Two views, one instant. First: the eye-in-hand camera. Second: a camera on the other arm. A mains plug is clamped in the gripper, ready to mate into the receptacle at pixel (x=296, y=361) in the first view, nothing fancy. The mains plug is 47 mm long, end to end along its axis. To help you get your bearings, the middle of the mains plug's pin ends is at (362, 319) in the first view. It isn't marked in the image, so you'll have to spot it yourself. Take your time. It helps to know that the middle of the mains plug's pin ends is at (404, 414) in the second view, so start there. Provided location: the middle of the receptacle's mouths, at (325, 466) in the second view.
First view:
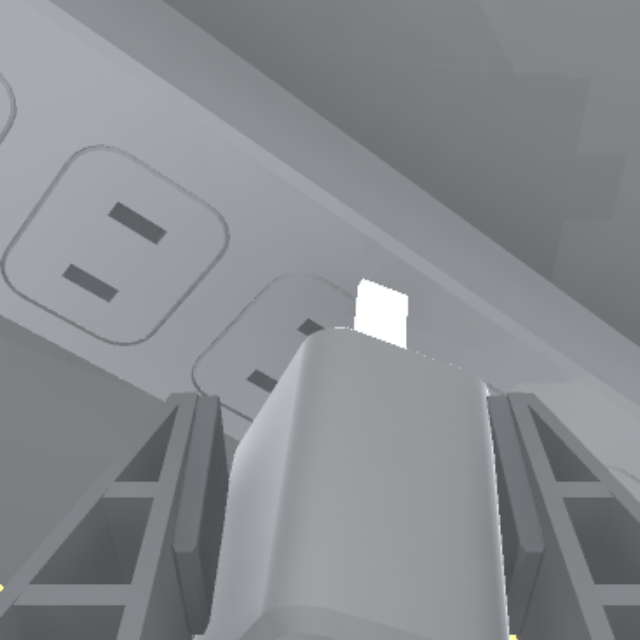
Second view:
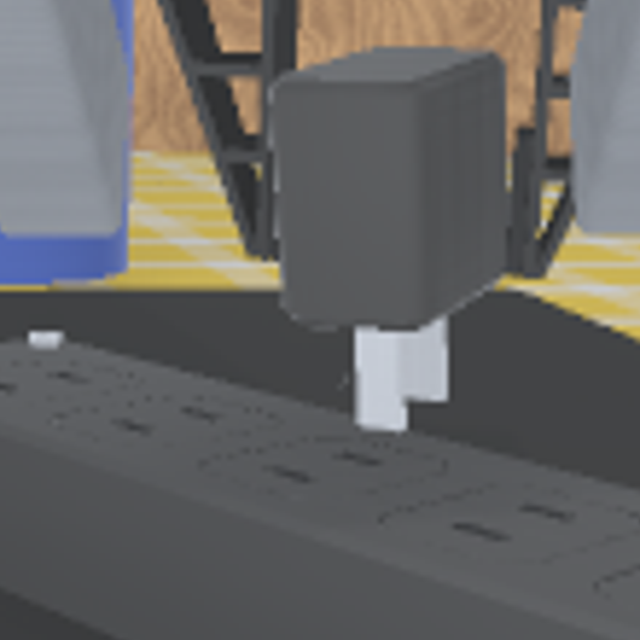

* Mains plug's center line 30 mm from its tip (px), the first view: (345, 526)
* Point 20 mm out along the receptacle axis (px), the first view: (289, 470)
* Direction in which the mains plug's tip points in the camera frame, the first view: [0.10, -0.63, 0.77]
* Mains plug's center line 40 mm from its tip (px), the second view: (392, 120)
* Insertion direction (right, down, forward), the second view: [-0.05, 0.98, 0.19]
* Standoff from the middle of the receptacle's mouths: 4.8 mm
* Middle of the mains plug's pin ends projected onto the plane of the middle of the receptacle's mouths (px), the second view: (402, 448)
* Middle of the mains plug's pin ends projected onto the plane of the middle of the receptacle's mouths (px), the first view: (361, 297)
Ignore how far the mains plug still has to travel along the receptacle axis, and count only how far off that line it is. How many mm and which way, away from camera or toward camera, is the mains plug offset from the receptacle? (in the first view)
12.3 mm toward the camera.
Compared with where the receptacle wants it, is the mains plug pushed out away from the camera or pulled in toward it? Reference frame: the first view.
Pulled in
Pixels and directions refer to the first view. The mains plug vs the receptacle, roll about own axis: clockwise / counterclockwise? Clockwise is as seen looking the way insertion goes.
Counterclockwise
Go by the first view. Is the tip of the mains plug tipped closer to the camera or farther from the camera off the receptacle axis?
Closer
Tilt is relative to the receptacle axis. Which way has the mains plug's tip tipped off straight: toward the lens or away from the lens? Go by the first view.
Toward the lens, by 7°.
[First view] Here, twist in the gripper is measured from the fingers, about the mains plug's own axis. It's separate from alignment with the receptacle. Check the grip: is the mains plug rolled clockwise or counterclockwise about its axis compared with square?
Clockwise
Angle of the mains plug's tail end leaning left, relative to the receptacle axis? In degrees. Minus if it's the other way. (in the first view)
5
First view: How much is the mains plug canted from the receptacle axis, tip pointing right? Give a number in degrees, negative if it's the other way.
5
